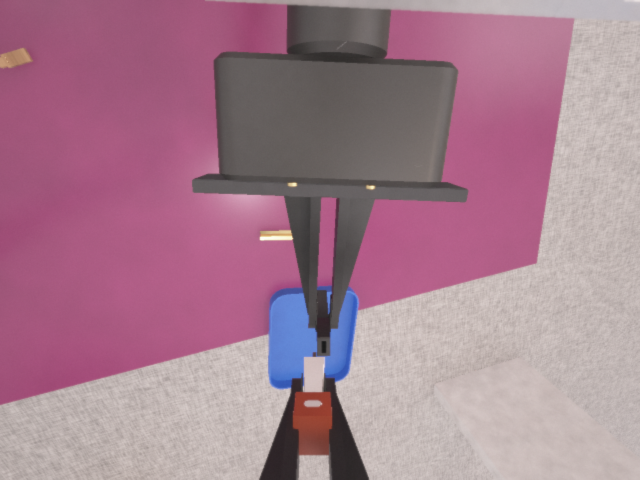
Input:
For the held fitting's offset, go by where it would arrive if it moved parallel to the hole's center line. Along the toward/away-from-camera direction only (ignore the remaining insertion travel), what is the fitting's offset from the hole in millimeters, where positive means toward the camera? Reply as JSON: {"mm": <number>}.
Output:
{"mm": -2}

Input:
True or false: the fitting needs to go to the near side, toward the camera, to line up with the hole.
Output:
True

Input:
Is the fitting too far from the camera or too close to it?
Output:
Too far from the camera, by 2 mm.

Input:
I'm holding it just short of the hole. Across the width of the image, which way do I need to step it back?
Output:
To the right.

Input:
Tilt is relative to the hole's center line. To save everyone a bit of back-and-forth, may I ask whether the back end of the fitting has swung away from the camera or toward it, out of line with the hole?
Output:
Toward
